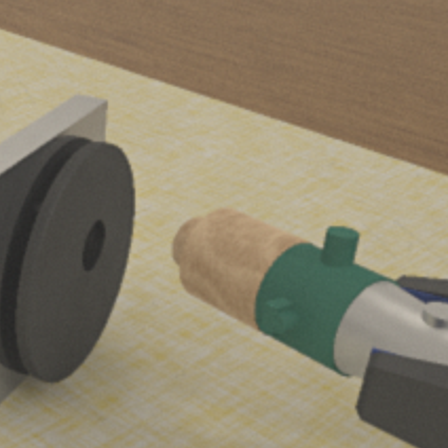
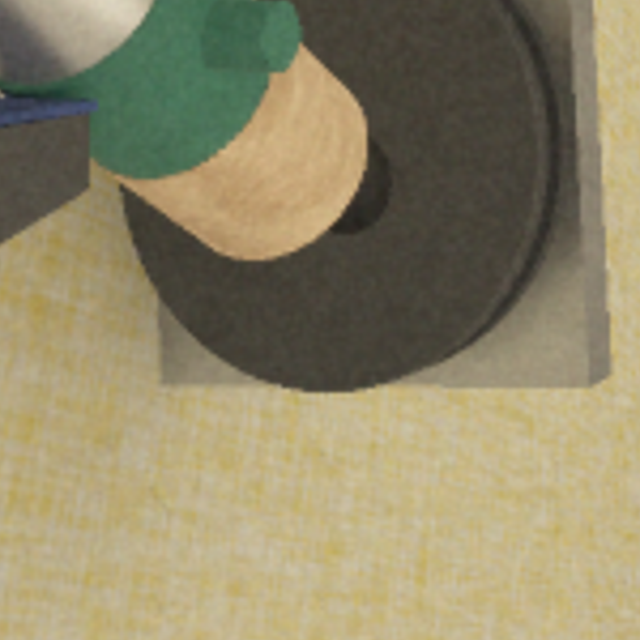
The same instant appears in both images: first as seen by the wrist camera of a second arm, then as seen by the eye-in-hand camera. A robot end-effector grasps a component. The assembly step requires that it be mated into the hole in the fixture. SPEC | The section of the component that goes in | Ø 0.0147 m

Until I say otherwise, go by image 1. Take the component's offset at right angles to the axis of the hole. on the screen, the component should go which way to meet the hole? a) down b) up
a
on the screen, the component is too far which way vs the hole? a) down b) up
b
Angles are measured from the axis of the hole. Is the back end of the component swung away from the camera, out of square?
No
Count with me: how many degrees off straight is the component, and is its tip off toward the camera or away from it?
24 degrees, away from the camera.
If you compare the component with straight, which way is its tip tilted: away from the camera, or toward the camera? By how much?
Away from the camera, 24 degrees
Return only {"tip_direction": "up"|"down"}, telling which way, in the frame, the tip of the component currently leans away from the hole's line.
{"tip_direction": "up"}
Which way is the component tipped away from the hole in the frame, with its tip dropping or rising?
rising
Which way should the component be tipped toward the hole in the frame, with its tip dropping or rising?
dropping
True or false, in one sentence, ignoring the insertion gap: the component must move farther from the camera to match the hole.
True, it must move farther from the camera.
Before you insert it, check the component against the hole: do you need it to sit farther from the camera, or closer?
Farther
